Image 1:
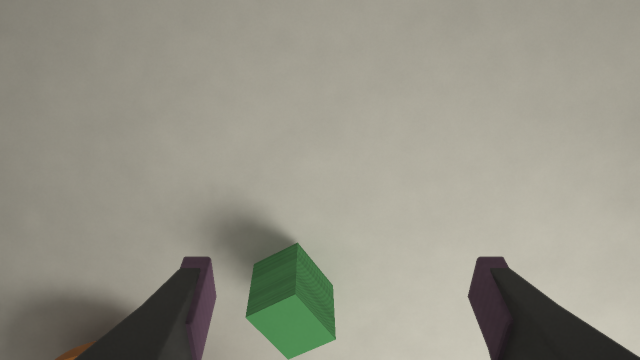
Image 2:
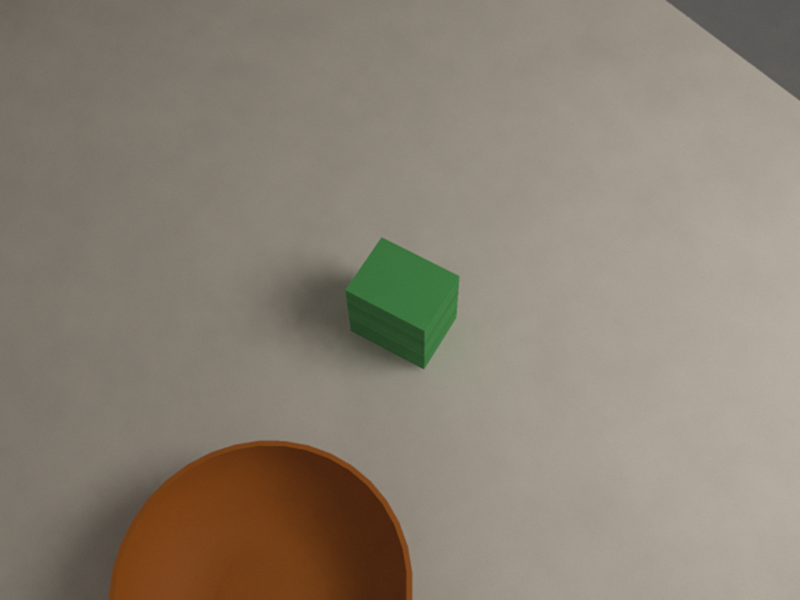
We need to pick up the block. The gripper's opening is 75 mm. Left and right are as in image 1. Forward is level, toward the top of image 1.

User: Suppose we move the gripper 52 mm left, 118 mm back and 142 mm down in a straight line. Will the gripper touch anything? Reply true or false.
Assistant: false
